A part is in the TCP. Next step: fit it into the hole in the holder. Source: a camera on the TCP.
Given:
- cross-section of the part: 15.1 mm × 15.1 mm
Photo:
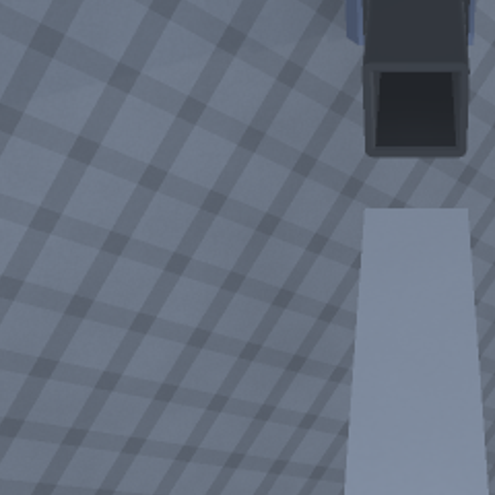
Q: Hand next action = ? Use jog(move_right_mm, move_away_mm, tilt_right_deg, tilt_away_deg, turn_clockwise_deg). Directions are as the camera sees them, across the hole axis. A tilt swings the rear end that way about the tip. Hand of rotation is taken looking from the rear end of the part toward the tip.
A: jog(-0.1, 0.0, 0, 0, 0)
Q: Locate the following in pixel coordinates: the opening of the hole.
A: [415, 111]
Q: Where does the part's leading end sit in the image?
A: [416, 245]
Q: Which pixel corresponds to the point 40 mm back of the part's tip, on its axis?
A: [416, 441]
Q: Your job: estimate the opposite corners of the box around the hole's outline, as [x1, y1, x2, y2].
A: [373, 73, 458, 148]
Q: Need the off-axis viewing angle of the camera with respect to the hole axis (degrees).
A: 28°
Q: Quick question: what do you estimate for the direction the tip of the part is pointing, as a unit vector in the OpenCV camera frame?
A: [0.00, -0.64, 0.76]
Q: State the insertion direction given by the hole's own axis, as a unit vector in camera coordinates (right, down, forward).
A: [0.00, -0.64, 0.76]
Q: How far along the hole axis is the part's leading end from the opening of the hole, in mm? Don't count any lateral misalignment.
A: 42 mm
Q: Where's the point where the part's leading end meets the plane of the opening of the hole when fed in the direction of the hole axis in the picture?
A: [416, 111]
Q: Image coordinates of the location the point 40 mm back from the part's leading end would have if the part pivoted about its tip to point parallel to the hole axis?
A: [416, 441]
